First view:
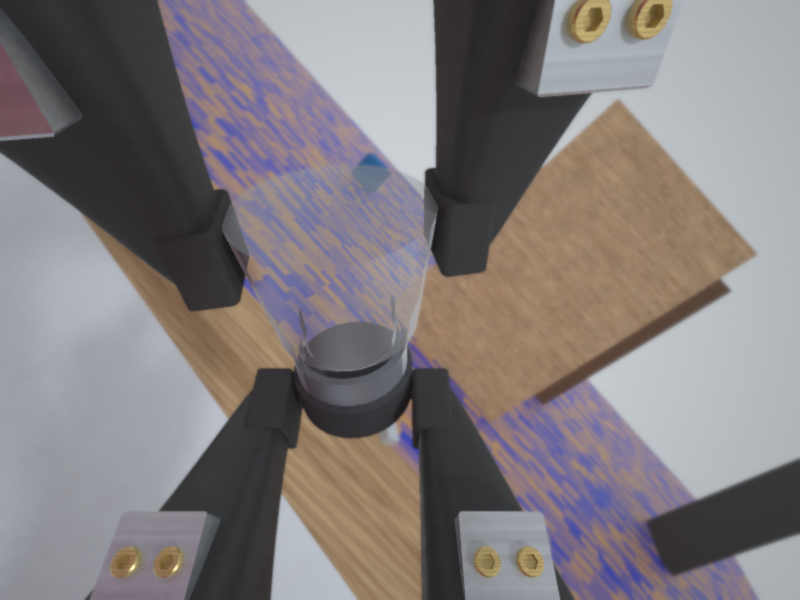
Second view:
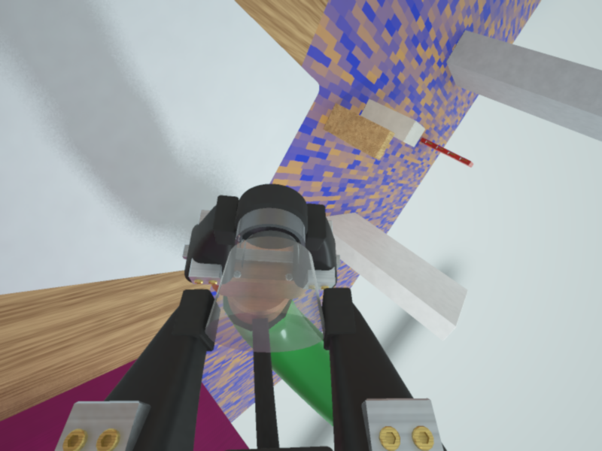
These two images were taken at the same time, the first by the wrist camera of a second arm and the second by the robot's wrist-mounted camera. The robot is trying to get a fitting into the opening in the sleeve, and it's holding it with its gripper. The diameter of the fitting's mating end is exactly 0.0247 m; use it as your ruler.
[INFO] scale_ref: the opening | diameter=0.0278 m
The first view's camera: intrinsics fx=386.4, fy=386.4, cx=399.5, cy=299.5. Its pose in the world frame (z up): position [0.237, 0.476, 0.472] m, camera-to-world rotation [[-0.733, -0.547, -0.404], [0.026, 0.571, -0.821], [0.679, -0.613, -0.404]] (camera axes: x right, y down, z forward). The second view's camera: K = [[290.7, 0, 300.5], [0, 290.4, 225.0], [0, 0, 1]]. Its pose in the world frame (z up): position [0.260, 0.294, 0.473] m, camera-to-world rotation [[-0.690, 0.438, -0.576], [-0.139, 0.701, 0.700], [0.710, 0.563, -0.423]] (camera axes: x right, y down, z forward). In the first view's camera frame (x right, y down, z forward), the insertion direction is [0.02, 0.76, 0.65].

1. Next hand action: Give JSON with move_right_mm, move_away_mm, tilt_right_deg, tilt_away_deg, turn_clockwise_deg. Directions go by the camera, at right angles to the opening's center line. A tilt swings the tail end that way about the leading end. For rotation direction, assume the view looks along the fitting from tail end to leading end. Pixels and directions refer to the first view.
{"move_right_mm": -0.6, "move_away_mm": 0.0, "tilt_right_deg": 0, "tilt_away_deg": 0, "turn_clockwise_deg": 0}
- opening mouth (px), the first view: (349, 338)
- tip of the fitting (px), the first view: (351, 337)
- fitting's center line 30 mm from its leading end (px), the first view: (338, 245)
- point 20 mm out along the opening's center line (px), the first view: (340, 281)
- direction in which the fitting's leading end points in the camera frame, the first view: [0.02, 0.76, 0.65]
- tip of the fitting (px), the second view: (271, 246)
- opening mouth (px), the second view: (270, 245)
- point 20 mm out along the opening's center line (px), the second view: (267, 285)
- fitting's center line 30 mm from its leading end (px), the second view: (268, 309)
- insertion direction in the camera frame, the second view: [-0.01, -0.78, 0.63]
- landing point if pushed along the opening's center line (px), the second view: (271, 245)
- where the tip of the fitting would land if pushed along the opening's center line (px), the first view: (351, 338)

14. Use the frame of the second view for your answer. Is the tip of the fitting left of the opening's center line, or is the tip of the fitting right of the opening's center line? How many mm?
right, 0.6 mm
